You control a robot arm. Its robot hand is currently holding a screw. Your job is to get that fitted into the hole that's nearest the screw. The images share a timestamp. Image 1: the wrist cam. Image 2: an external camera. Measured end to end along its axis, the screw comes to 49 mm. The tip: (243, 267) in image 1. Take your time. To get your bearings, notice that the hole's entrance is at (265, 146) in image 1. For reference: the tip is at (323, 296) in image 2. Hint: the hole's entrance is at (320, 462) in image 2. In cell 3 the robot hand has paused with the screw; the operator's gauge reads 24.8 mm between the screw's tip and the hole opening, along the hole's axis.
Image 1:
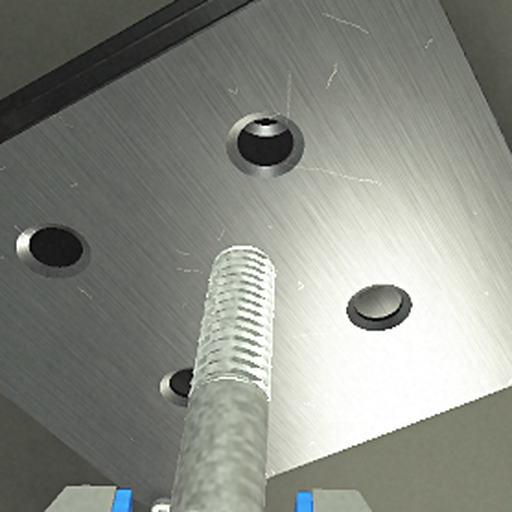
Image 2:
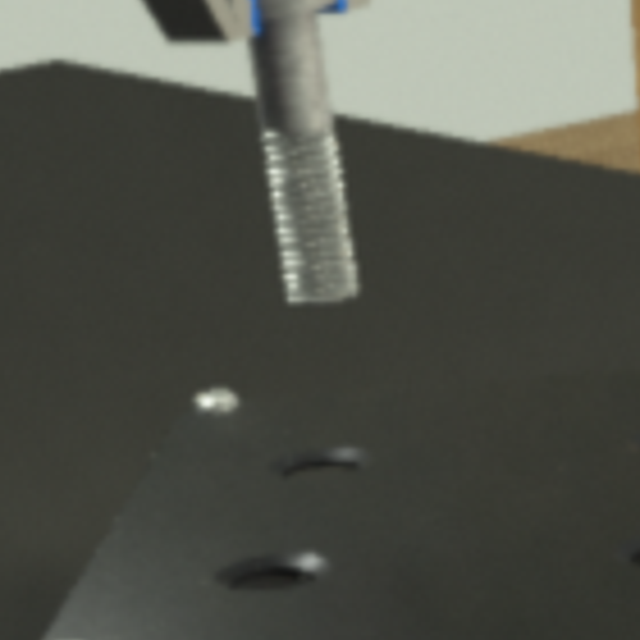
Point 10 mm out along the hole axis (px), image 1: (264, 178)
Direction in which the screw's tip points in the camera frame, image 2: [0.17, 0.93, 0.32]
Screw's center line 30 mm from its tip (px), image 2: (289, 77)
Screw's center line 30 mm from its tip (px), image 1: (222, 462)
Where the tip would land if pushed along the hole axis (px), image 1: (248, 172)
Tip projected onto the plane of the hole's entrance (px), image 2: (340, 472)
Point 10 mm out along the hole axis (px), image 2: (312, 393)
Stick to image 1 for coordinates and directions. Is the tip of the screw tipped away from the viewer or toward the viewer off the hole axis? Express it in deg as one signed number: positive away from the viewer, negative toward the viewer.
1.9
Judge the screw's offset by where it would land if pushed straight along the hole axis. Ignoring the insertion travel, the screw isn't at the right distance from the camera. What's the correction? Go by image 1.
Bring it closer to the camera.
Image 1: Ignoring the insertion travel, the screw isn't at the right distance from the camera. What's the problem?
It's too far from the camera.
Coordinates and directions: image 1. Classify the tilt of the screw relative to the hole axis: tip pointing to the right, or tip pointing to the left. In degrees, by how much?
Right, 2.3°
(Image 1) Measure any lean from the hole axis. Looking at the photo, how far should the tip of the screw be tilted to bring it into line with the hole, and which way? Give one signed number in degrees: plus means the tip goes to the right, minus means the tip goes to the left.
-2.3°
